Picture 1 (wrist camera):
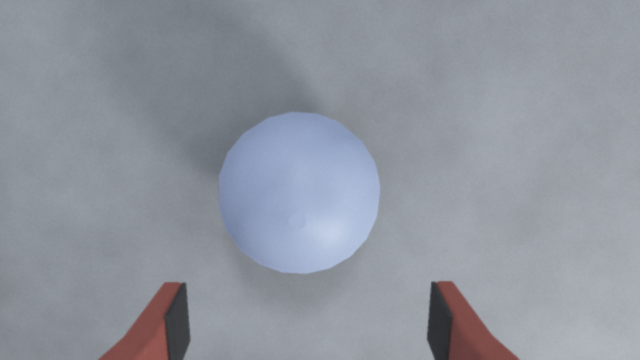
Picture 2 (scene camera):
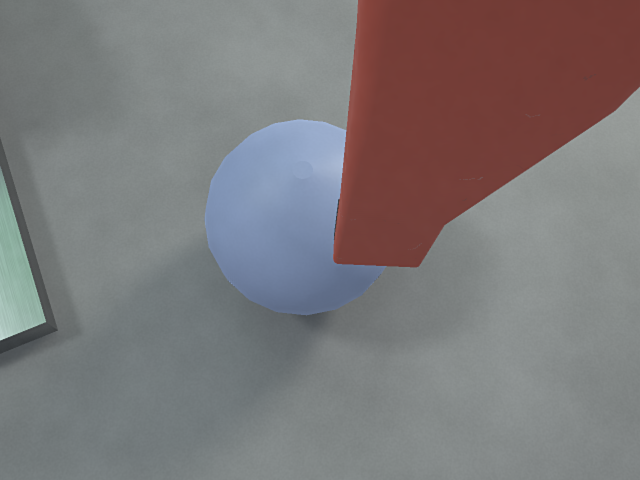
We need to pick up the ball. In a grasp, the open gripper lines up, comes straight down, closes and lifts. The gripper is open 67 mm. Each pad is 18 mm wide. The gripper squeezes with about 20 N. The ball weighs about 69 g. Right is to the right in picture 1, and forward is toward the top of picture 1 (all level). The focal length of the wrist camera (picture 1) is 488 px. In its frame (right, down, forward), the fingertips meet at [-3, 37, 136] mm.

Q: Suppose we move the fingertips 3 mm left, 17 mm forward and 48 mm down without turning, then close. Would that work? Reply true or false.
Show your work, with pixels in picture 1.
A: Open fingertips: [207, 199] and [391, 199]
Their height above the table: 38 mm
Way in: clear.
The fingers overlap it by 23 mm from their tips.
Width at the pads: 57 mm
Once gripped, the pads press on it about 10° from head-on.
Weight: about 69 g
Center of mass: [299, 192], 1 mm horizontally from the middle of where it's gripped
The pads can hold that.
Answer: true
